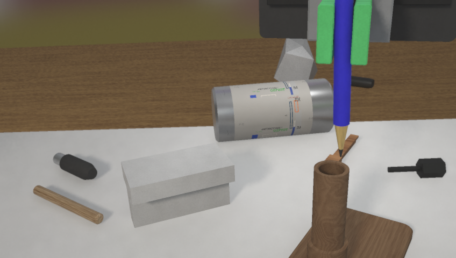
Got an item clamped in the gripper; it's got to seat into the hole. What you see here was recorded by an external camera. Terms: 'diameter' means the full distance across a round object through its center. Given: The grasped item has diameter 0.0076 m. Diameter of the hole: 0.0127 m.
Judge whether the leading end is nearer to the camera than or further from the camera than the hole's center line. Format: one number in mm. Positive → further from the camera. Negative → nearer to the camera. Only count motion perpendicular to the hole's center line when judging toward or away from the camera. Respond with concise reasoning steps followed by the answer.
Leading end at (340, 156), hole at (331, 168)
Gap along the axis ≈ 9.4 mm
Pushed straight in, it lands at (339, 173)
Its miss has a component of 5.0 px nearer to the camera
Scale that way ≈ 0.99 px/mm
Offset = 5.0 / 0.99 = 5.1 mm
So: -5.1
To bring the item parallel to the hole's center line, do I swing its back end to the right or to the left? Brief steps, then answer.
Leading end at (340, 156)
50 mm back along its center line: (342, 54)
If it were straight, that would be at (347, 54)
The difference has a component of 4.4 px to the left
At about 2.38 px/mm, that's 4.4 / 2.38 = 1.8 mm
Its back end leans asin(1.8 / 50) = 2° that way, so its leading end points to the right
So: right
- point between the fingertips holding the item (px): (342, 35)
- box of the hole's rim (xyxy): [318, 162, 344, 174]
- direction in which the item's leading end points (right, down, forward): [0.08, 0.91, 0.40]
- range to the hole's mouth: 23.1 cm
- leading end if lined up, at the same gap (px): (332, 151)
